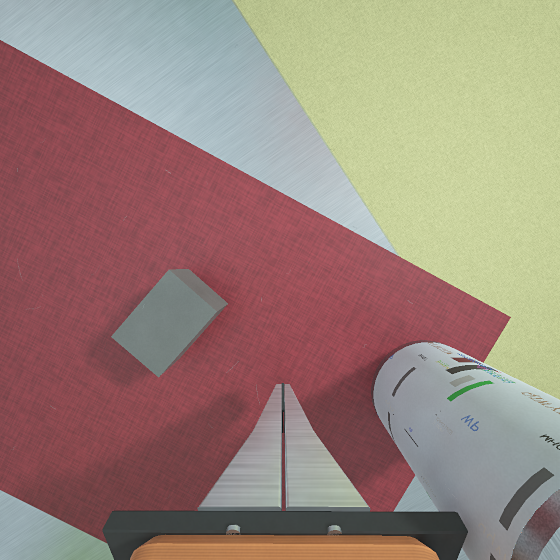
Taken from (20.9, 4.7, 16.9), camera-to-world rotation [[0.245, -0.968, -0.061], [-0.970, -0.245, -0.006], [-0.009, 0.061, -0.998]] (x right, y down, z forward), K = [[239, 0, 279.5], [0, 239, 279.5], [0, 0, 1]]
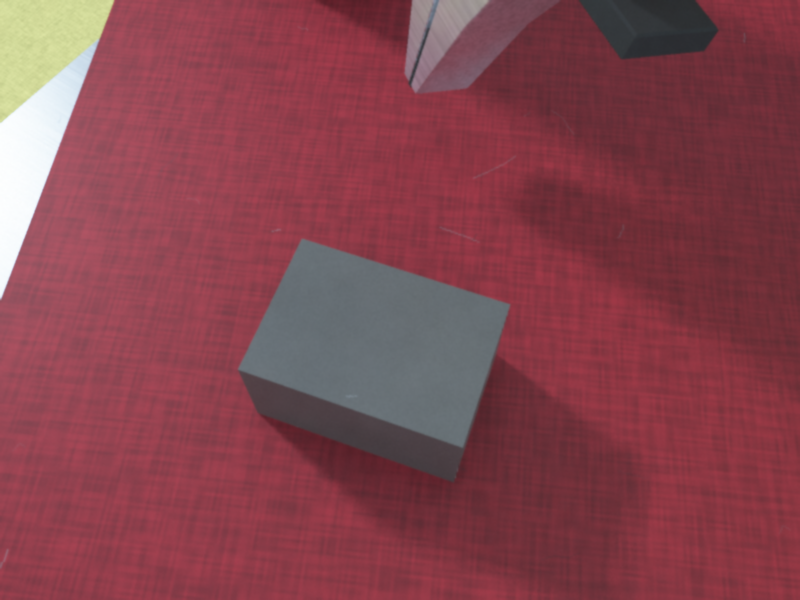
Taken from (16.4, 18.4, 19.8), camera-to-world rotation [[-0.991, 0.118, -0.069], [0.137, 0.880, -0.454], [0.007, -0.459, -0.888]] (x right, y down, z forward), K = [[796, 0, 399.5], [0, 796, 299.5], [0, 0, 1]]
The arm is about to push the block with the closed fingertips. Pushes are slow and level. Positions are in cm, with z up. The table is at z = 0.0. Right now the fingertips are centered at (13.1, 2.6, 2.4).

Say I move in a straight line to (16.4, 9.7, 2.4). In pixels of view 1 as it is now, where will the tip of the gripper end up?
(185, 316)

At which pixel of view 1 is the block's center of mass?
(174, 318)

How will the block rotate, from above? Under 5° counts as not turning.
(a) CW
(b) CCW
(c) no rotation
b
